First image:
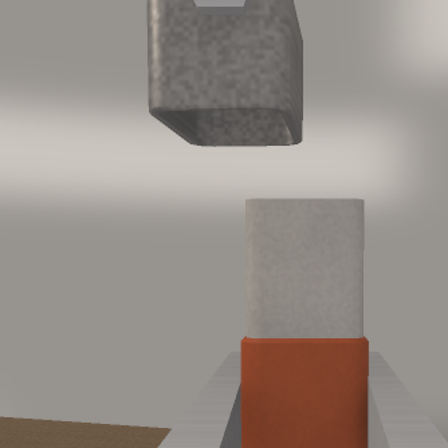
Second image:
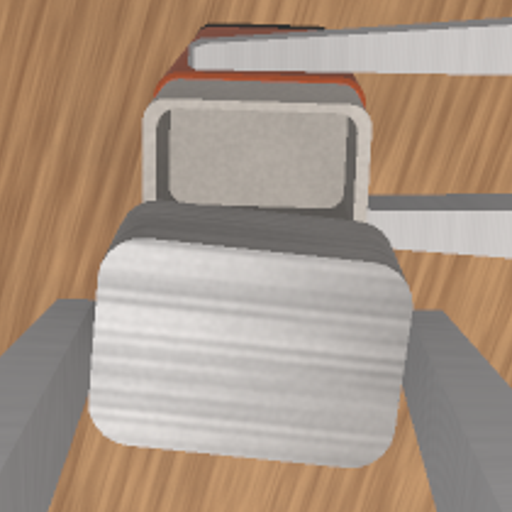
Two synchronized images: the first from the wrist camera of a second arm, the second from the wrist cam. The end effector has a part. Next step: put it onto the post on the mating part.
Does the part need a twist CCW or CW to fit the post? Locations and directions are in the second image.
It needs a 4° twist CCW.
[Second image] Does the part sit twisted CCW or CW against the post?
It sits twisted 4° CW.
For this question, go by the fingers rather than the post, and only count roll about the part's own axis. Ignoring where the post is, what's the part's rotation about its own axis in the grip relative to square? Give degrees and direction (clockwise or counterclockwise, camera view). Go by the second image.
4° clockwise
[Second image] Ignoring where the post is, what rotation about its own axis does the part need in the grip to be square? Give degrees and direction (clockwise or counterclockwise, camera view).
4° counterclockwise
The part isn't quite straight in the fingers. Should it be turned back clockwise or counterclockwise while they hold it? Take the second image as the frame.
It should be turned back counterclockwise, 4 degrees.
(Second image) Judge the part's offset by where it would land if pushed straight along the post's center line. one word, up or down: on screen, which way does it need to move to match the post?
up
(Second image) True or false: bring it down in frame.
False
